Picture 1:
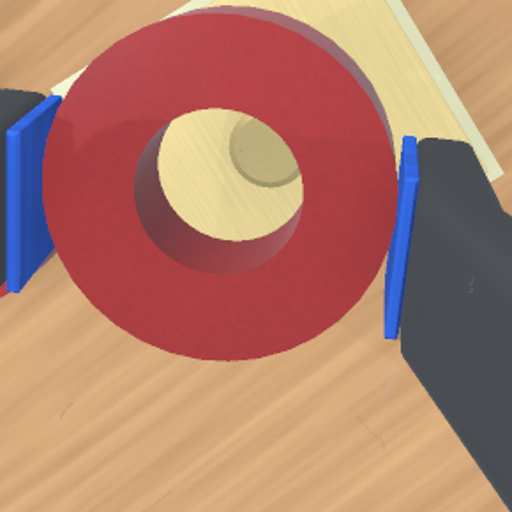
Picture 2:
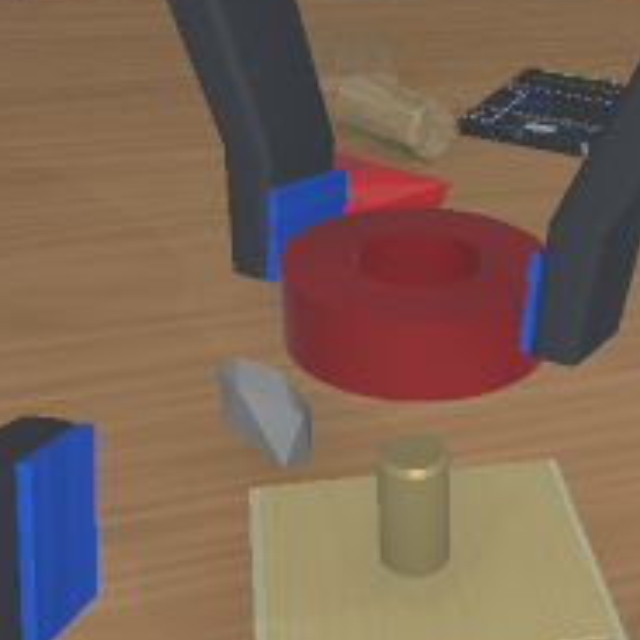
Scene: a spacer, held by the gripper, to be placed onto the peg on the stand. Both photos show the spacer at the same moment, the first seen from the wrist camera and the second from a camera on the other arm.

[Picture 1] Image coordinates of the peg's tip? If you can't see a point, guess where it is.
(268, 148)
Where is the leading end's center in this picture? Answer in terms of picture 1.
(234, 167)
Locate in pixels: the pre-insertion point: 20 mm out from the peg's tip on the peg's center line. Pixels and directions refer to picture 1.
(254, 171)
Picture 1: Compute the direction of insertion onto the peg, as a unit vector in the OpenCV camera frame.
[0.06, -0.13, 0.99]
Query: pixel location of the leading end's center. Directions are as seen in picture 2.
(417, 334)
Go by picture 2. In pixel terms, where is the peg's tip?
(413, 451)
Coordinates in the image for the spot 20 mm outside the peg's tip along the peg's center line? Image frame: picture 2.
(412, 358)
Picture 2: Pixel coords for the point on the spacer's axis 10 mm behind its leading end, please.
(418, 280)
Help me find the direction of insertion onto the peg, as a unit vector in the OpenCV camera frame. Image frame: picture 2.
[-0.04, 0.81, 0.59]
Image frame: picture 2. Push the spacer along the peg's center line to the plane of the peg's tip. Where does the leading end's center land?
(419, 459)
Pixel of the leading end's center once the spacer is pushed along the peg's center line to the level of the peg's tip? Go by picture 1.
(257, 137)
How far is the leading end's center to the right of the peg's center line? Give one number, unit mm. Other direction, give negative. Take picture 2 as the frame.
1
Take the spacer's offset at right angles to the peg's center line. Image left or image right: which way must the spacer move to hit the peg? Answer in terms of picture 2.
Image left
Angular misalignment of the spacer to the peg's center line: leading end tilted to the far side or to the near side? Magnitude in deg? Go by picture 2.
2° to the near side
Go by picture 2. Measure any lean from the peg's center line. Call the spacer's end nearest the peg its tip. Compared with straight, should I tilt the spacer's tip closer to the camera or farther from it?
Farther from the camera.
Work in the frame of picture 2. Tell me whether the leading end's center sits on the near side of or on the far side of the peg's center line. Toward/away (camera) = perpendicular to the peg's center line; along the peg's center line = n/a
Near side
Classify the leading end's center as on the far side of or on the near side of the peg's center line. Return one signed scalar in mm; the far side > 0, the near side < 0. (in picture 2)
-3
